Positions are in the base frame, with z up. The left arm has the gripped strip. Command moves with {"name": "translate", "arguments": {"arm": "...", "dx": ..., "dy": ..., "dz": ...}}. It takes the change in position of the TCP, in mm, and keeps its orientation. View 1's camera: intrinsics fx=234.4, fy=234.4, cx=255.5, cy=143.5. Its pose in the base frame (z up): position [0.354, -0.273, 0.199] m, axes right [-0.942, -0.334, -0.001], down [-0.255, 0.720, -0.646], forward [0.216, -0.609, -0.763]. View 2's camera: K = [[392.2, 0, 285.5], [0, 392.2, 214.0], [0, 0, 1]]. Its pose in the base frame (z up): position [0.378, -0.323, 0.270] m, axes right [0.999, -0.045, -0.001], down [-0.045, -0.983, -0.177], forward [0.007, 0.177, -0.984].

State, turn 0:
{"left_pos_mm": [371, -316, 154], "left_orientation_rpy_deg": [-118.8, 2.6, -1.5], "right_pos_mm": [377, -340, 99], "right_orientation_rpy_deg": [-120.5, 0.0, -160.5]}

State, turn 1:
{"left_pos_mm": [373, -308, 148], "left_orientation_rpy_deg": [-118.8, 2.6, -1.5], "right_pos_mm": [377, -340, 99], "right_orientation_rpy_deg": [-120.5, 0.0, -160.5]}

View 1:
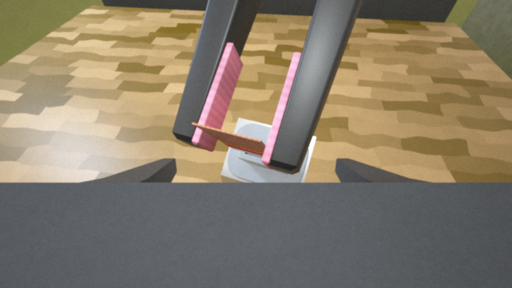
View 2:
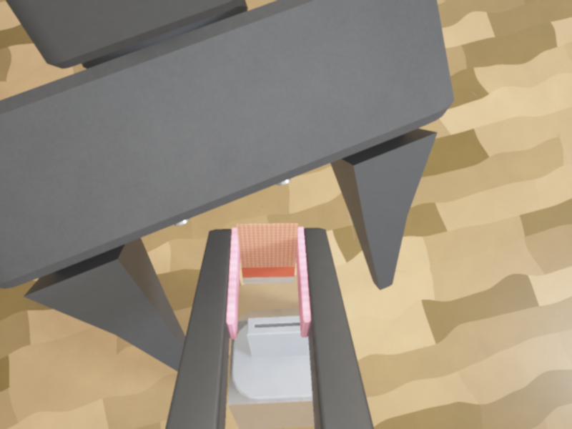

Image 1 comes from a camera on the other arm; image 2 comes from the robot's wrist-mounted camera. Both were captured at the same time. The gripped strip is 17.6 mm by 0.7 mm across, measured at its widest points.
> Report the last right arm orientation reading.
[-120.5, 0.0, -160.5]
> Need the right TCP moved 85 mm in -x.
{"name": "translate", "arguments": {"arm": "right", "dx": -85, "dy": 0, "dz": 0}}
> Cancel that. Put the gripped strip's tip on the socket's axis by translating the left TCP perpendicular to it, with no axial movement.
{"name": "translate", "arguments": {"arm": "left", "dx": 2, "dy": -2, "dz": 1}}
